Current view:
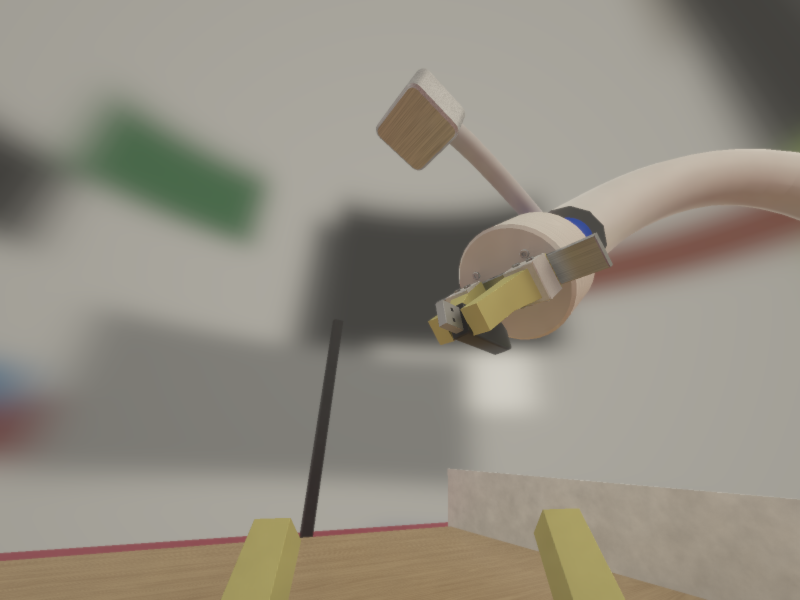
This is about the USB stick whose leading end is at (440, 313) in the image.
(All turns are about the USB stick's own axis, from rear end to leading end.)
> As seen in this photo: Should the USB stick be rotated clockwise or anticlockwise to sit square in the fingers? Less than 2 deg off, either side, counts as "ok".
Clockwise
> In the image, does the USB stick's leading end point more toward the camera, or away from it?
Toward
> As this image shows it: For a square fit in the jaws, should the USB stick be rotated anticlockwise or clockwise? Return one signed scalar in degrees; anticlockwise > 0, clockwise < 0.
-11
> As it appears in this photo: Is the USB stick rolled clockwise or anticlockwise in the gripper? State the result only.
Anticlockwise
